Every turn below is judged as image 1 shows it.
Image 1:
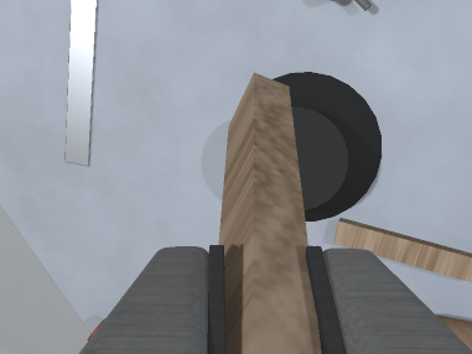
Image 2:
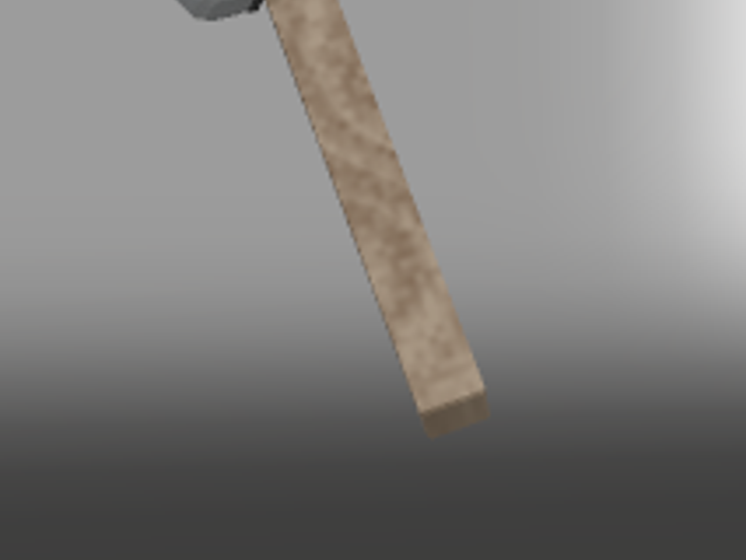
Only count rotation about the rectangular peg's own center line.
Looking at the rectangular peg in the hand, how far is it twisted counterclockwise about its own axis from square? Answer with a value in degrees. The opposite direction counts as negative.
-21
